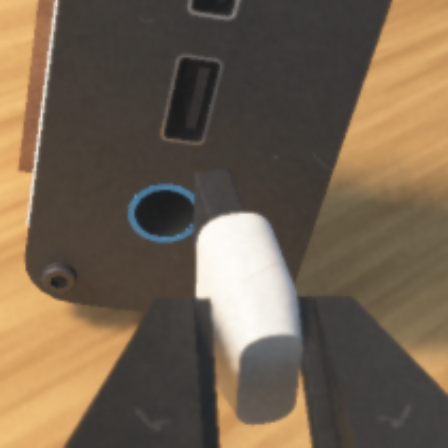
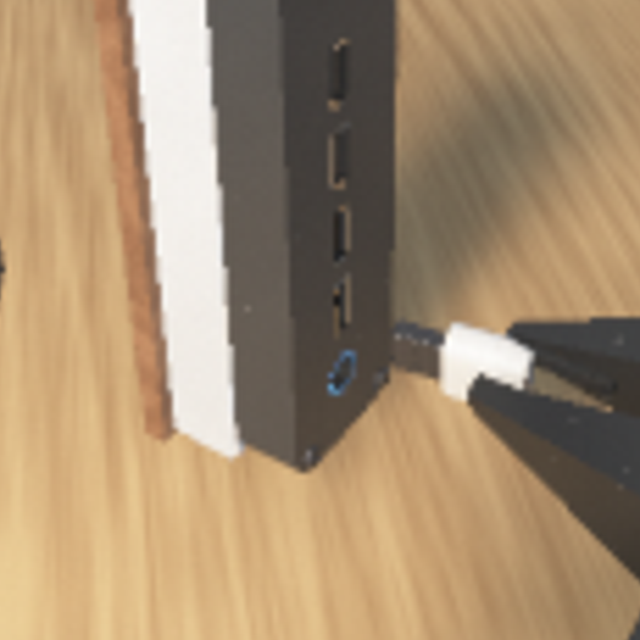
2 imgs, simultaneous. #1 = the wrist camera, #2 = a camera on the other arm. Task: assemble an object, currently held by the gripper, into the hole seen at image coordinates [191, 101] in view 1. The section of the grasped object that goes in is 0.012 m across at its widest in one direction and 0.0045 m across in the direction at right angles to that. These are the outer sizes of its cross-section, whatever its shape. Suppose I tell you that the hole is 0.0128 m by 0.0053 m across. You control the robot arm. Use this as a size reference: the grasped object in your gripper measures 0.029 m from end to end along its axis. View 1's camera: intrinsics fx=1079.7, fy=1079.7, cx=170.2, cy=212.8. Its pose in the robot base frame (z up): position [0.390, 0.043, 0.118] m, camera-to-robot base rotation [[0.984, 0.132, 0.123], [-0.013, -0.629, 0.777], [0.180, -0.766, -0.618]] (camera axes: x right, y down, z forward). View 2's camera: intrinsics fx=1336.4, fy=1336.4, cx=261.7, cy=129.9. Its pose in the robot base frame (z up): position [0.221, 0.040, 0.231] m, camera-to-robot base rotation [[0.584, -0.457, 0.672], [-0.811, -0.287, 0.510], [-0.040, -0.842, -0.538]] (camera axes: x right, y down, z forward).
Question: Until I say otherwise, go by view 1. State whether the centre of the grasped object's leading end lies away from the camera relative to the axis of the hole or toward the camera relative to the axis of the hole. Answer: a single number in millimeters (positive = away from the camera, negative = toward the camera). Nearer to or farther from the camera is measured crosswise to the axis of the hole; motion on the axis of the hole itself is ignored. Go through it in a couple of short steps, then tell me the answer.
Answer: View 1: tip at (210, 205), hole at (191, 101)
View 2: tip at (395, 343), hole at (341, 306)
Let g be the gap along the axis, d the offset away from view 1's camera, and s the offset to the right in view 1
s ≈ 1.7 mm
In view 1 it looks 13.5 mm out along the axis: 0.55 g + 0.84 d - 0.01 s = 13.5
In view 2 it looks 13.9 mm out along the axis: 0.91 g + 0.36 d + 0.21 s = 13.9
Solving: g = 11.5 mm, d = 8.6 mm
Answer: 8.6

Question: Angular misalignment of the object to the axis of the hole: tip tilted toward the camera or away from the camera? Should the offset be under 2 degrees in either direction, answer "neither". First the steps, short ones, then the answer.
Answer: Tip at (210, 205)
20 mm back along its center line: (247, 318)
If it were straight, that would be at (217, 315)
The difference has a component of 6.0 px away from the camera
At about 6.27 px/mm, that's 6.0 / 6.27 = 1.0 mm
Its back end leans asin(1.0 / 20) = 3° that way, so its tip points toward the camera
Answer: Toward

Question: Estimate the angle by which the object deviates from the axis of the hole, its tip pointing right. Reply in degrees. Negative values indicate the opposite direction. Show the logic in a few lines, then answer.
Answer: Tip at (210, 205)
20 mm back along its center line: (247, 318)
If it were straight, that would be at (217, 315)
The difference has a component of 29.9 px right
At about 8.78 px/mm, that's 29.9 / 8.78 = 3.4 mm
Its back end leans asin(3.4 / 20) = 10° that way, so its tip points left
Answer: -10

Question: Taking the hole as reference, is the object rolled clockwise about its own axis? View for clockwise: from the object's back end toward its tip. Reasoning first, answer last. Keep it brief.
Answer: Across its tip, its midline runs from (193, 207) to (227, 203)
Matched to the hole, that would run from (193, 205) to (227, 206)
So it's rolled about 11° counterclockwise
Answer: No

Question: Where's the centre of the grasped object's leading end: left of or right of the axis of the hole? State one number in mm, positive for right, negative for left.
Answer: 1.7

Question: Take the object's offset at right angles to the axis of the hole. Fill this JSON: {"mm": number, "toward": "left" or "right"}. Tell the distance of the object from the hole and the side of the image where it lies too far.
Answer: {"mm": 1.7, "toward": "right"}
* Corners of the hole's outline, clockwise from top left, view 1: (180, 56), (221, 62), (201, 143), (162, 137)
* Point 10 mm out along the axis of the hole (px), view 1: (193, 145)
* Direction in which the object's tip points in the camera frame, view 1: [-0.19, -0.65, 0.74]
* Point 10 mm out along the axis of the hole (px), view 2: (381, 322)
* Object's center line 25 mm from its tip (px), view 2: (507, 375)
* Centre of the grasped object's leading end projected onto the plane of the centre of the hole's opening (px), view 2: (351, 324)
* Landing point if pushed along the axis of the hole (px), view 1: (207, 153)

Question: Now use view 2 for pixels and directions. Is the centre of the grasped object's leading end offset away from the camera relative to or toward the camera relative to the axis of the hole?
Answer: Away

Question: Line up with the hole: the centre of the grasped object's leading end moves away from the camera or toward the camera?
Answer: Toward
